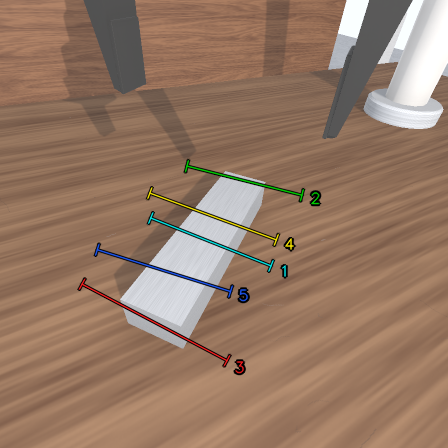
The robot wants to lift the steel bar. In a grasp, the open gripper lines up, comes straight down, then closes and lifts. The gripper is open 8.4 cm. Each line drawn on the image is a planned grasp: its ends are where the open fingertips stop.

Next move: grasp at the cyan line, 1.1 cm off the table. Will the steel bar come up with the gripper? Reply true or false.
true

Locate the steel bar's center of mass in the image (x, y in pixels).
(209, 240)
